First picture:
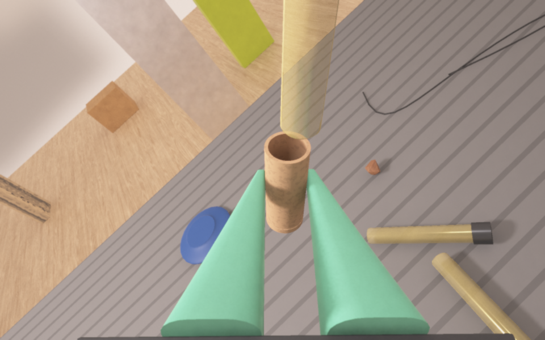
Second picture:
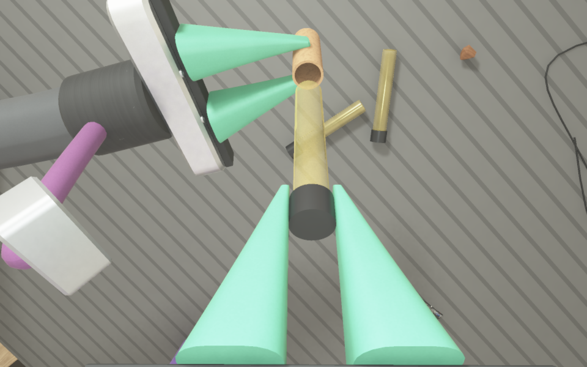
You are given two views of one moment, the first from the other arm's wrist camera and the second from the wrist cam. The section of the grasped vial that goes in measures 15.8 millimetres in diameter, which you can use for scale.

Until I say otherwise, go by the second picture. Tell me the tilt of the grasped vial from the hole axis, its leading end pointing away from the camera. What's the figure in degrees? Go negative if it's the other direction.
0

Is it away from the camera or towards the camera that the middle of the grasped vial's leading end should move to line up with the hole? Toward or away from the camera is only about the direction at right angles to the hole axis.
towards
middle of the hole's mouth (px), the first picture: (287, 146)
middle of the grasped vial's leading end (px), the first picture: (300, 126)
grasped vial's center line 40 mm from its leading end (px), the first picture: (308, 27)
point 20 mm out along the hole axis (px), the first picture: (289, 108)
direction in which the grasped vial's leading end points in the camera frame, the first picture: [0.00, 0.66, 0.75]
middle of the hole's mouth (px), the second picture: (307, 75)
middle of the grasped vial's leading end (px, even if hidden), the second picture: (308, 91)
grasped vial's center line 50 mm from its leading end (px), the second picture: (309, 141)
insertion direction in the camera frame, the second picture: [0.01, -0.67, 0.74]
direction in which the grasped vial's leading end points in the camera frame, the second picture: [0.02, -0.68, 0.73]
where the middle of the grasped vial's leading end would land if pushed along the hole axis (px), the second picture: (308, 82)
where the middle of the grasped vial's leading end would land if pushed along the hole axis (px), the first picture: (298, 148)

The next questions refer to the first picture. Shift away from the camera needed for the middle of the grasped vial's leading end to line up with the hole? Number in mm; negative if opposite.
0.4

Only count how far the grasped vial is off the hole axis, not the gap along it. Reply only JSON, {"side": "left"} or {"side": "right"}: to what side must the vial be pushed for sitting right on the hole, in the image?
{"side": "left"}
